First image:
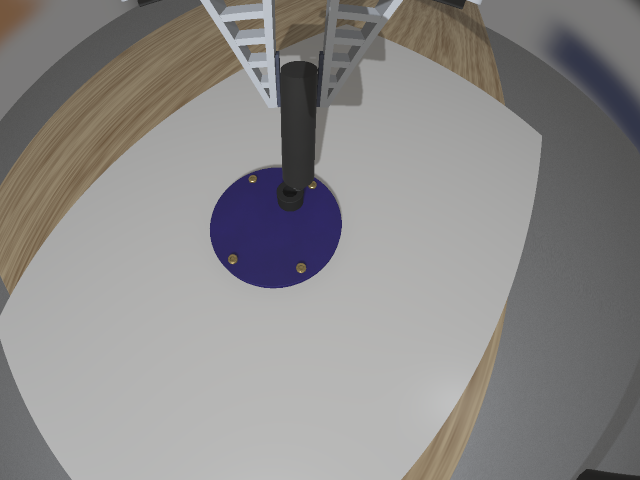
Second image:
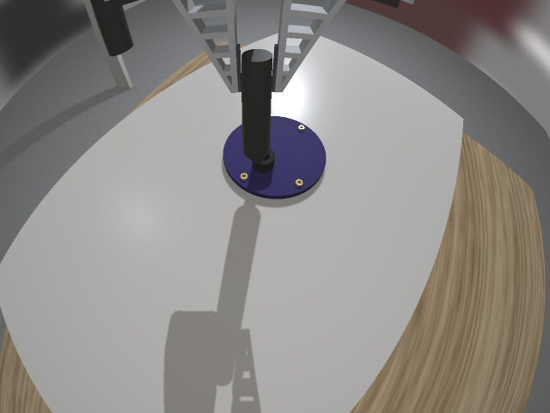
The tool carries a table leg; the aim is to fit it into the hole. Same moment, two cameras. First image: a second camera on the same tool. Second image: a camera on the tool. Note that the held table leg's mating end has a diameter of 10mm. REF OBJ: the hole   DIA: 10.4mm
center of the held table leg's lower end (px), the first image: [298, 185]
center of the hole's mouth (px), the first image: [290, 191]
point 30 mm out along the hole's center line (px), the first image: [288, 163]
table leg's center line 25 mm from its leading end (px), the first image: [298, 162]
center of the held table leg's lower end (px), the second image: [256, 158]
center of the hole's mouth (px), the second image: [263, 155]
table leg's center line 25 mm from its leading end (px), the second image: [256, 137]
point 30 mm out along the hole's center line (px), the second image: [264, 130]
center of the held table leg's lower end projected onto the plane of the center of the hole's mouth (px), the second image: [256, 159]
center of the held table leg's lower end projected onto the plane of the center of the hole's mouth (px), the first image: [298, 186]
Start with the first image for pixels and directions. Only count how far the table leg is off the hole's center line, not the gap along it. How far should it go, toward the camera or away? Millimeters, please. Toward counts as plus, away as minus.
+3.6 mm
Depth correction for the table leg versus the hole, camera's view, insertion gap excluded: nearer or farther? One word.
nearer
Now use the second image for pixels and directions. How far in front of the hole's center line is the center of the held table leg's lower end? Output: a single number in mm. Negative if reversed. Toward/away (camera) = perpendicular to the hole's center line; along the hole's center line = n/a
4.0
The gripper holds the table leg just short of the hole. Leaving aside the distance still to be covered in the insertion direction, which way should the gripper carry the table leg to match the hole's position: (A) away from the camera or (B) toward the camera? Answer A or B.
A
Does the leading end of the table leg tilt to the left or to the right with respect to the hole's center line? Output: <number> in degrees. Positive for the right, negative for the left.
0.0
